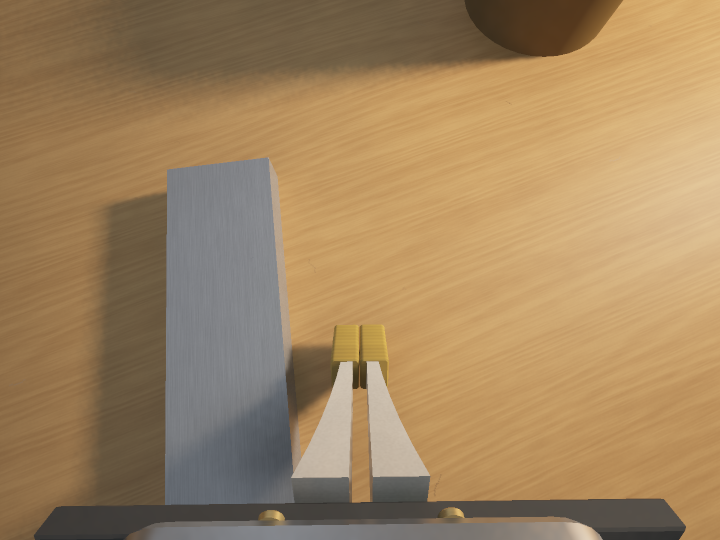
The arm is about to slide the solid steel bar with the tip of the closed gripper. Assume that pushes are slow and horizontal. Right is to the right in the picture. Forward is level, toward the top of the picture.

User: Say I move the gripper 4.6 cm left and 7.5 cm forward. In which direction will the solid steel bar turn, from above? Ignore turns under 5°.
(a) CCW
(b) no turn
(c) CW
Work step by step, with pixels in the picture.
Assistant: The push goes from (359, 338) to (259, 171).
In the picture, it goes mostly up.
The center of mass is at (231, 320).
The push's line passes right of the center of mass.
Pushing up, right of the center of mass, turns it counterclockwise.
Answer: a

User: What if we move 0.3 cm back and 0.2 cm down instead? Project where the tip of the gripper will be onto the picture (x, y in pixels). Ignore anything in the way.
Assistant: (359, 346)
